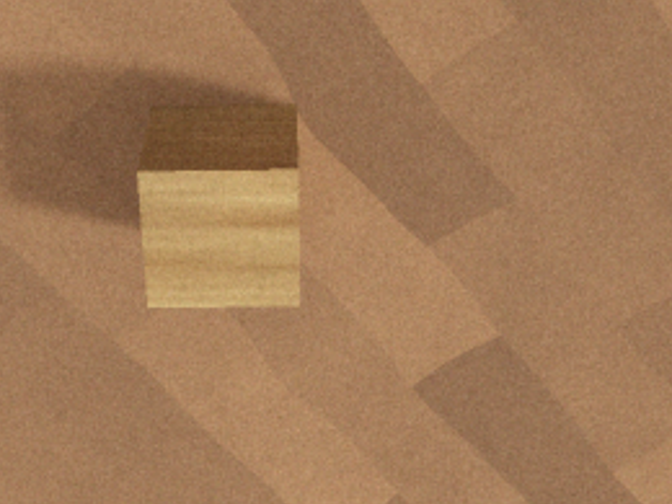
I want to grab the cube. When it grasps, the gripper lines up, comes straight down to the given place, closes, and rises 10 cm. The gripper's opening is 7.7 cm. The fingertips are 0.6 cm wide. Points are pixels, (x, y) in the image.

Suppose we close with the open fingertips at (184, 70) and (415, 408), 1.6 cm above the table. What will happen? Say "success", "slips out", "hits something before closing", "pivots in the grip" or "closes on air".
slips out
